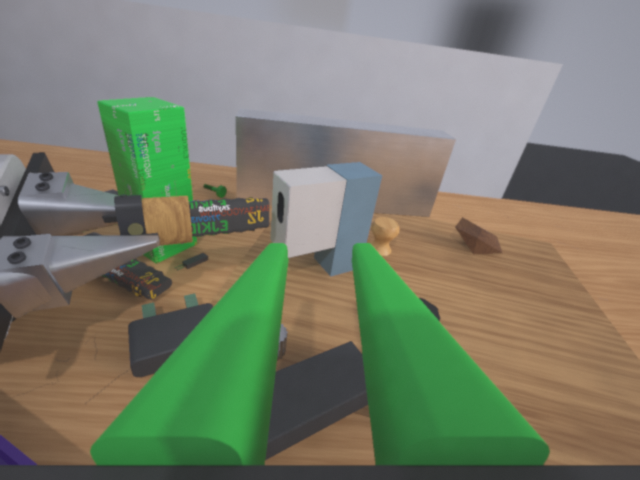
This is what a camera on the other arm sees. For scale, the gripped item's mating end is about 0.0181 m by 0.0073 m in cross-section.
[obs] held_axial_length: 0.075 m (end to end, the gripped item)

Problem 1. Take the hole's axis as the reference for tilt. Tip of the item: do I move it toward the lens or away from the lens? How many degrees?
Away from the lens, 5°
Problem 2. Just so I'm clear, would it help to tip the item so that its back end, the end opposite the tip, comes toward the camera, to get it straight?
Yes
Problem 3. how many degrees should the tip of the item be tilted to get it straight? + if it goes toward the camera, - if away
-5°
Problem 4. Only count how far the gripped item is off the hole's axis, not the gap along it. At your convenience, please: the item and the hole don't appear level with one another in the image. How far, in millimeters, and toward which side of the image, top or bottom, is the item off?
Toward the bottom, 2 mm
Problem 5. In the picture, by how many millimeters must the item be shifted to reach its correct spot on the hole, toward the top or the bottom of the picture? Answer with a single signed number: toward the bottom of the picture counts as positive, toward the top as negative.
-2 mm
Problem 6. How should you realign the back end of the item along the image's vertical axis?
Tilt it down
